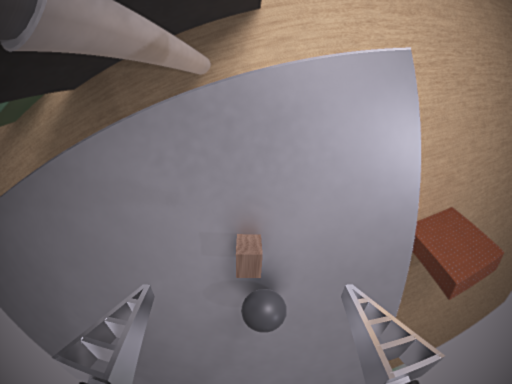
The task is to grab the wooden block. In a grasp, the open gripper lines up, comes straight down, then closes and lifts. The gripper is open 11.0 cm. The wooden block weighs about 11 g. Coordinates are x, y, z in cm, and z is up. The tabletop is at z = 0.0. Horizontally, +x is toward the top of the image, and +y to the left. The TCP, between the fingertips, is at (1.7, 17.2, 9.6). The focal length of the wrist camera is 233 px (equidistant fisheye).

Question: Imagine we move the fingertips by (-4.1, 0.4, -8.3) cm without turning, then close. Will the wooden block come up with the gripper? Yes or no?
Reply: Yes
